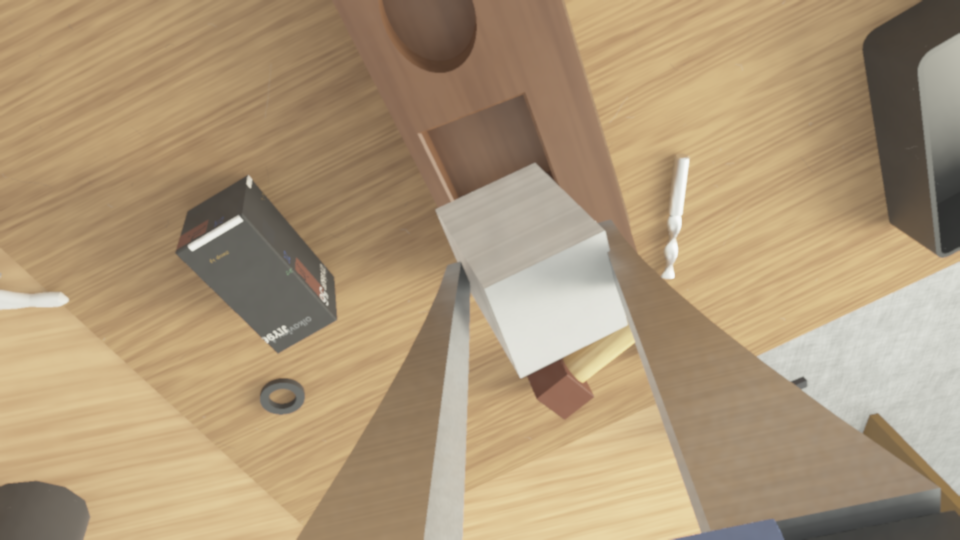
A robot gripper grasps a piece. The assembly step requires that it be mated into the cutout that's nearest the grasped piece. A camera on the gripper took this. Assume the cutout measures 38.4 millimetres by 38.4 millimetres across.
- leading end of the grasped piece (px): [501, 229]
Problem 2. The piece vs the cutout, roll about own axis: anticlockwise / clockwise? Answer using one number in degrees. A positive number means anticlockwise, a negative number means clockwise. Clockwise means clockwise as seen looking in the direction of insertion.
-4
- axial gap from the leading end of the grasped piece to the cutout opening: 42 mm
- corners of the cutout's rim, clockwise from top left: [421, 134], [523, 95], [556, 185], [461, 218]
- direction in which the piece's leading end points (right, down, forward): [-0.32, -0.50, 0.80]
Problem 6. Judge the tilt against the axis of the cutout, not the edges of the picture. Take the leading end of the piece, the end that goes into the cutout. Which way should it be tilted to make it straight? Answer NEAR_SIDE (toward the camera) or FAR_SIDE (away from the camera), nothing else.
NEAR_SIDE
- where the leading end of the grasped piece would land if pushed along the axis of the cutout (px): [493, 165]
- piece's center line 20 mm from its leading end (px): [524, 260]
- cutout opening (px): [490, 160]
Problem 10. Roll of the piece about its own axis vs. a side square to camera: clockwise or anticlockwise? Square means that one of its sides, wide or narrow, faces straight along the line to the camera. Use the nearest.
clockwise
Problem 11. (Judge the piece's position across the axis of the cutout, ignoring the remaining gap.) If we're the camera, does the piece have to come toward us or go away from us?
toward us
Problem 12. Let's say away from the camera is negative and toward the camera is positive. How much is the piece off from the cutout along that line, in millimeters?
-2 mm
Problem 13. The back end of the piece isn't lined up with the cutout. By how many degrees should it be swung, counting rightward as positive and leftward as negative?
-17°
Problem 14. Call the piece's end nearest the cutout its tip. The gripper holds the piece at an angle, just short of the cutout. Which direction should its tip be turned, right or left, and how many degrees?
Right, 17 degrees
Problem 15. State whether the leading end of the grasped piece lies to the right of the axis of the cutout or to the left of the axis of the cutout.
right
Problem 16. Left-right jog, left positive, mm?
1 mm
